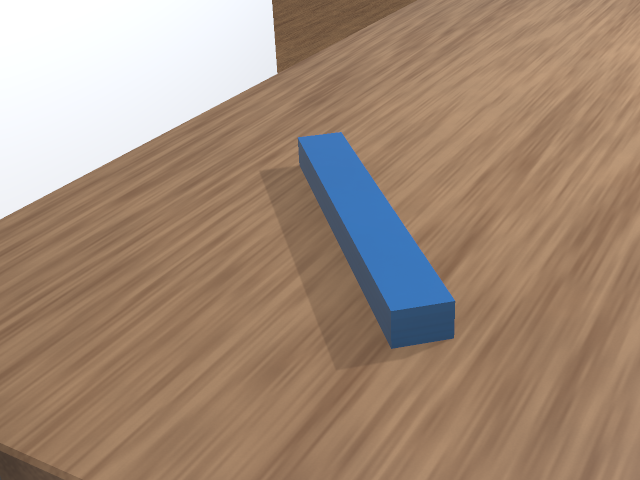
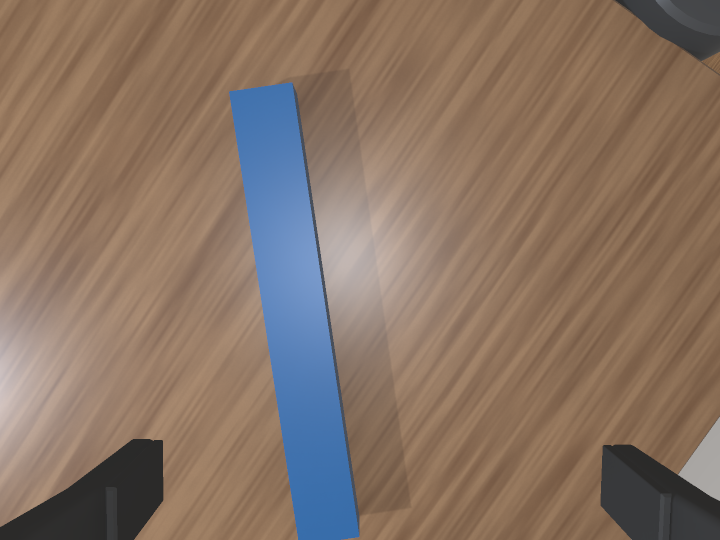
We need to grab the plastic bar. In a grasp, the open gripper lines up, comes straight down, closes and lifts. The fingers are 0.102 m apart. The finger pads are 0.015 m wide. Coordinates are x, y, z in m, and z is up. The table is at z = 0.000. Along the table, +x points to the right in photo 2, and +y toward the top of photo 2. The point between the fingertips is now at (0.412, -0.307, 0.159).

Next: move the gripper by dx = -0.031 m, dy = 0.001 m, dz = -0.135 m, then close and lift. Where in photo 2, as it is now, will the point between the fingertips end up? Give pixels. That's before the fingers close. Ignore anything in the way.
(305, 350)

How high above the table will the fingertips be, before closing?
0.023 m

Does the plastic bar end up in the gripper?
No

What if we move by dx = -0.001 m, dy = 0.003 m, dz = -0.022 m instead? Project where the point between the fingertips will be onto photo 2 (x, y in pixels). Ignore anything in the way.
(373, 425)

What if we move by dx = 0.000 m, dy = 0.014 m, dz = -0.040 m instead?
(376, 370)

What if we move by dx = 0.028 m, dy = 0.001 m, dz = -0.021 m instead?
(483, 435)

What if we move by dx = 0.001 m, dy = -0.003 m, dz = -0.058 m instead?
(378, 406)
